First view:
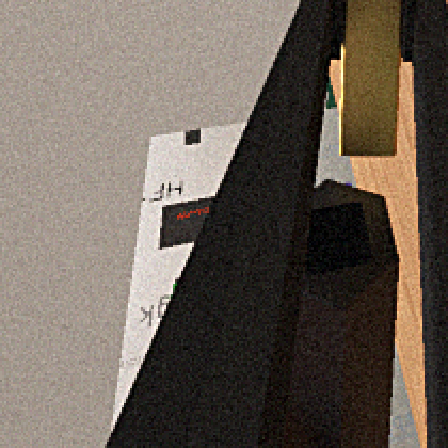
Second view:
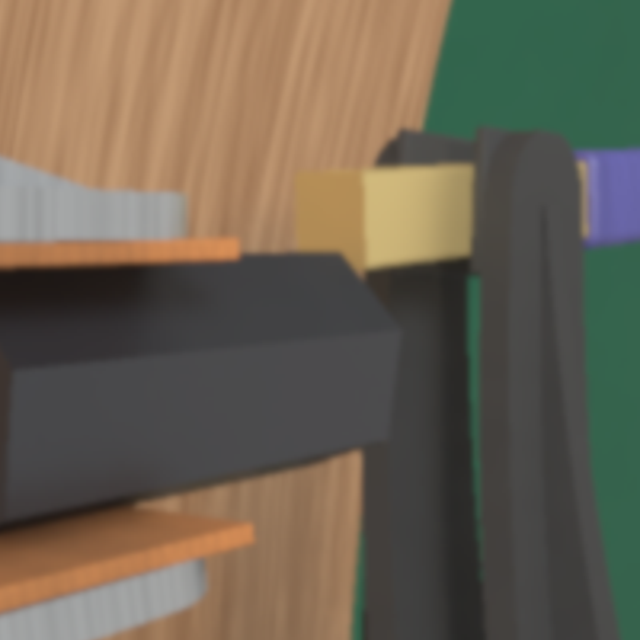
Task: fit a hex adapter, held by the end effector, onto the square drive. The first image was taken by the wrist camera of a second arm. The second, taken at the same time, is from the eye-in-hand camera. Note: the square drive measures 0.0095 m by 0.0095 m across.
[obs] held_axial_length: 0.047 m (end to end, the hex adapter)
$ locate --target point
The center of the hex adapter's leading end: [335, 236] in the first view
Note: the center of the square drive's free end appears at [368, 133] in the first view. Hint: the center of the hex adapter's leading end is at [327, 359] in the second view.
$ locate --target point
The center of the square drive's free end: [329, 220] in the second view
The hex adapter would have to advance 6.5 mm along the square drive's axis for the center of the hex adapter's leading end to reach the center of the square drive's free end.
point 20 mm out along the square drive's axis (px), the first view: [363, 238]
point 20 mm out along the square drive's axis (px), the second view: [192, 233]
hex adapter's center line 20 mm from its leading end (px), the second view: [182, 377]
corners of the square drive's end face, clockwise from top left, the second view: [294, 171], [363, 170], [366, 270], [298, 269]
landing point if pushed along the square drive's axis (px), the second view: [368, 350]
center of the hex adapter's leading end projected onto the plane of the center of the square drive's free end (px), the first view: [336, 197]
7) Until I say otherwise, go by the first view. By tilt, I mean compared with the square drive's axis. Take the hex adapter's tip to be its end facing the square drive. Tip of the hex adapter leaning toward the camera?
Yes
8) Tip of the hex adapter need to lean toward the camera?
No
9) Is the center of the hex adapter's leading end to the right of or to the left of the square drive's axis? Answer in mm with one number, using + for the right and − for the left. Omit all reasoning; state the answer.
-4.7
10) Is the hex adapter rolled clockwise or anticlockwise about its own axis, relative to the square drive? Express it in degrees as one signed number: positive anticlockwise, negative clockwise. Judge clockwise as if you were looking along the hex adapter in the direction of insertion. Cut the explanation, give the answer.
-13
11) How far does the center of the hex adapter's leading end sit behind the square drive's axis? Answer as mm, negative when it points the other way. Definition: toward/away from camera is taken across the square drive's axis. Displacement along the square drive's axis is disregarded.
-12.3
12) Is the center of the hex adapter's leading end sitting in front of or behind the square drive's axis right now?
in front
